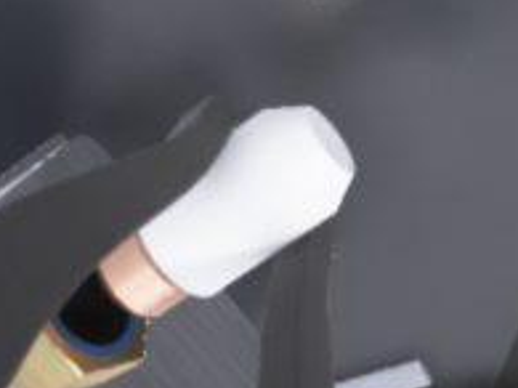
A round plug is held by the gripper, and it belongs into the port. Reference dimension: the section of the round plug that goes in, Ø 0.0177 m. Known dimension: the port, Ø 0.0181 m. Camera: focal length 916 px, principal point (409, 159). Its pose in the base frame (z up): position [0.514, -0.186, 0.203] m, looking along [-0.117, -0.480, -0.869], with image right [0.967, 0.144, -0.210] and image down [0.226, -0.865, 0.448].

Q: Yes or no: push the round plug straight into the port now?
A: No. Swing the round plug's rear end 4° down in the image and 13° toward the camera, pivoting on its tip. Move the round plug 2.5 mm toward the camera. Then guide it straight in.

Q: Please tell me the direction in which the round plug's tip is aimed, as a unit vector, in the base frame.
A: [-0.68, -0.69, 0.24]

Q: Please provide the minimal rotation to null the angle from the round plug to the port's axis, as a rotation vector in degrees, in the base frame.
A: [10, -10, -1]

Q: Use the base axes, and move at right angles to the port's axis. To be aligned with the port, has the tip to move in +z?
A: Yes
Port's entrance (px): (92, 301)
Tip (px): (122, 283)
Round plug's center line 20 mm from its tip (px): (203, 227)
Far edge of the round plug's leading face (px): (137, 275)
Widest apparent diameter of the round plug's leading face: 65 px
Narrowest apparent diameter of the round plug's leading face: 34 px
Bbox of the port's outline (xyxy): [51, 257, 130, 346]
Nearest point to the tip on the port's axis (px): (114, 288)
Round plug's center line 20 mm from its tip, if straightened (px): (195, 241)
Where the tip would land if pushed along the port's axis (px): (100, 296)
